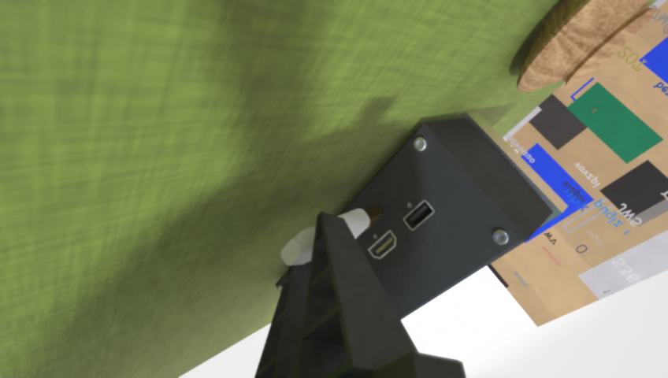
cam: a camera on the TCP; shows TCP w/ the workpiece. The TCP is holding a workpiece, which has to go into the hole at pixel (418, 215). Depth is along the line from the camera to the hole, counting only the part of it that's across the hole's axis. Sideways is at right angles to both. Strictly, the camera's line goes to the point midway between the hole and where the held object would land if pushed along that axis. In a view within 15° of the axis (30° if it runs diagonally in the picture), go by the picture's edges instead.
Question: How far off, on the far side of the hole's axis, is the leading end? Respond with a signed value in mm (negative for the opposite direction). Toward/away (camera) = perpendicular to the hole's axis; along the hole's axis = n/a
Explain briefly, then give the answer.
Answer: Leading end at (374, 216), hole at (418, 215)
Gap along the axis ≈ 6.1 mm
Pushed straight in, it lands at (382, 212)
Its miss has a component of 31.4 px away from the camera
Scale that way ≈ 2.07 px/mm
Offset = 31.4 / 2.07 = 15.2 mm
=> 15.2
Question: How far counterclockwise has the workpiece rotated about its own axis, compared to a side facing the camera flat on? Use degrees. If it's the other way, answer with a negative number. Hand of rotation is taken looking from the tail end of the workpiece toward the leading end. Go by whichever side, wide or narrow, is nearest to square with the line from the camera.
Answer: 17
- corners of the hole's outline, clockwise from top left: (404, 219), (425, 201), (433, 211), (412, 229)
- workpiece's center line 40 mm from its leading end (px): (305, 246)
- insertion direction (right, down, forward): [0.65, -0.18, 0.74]
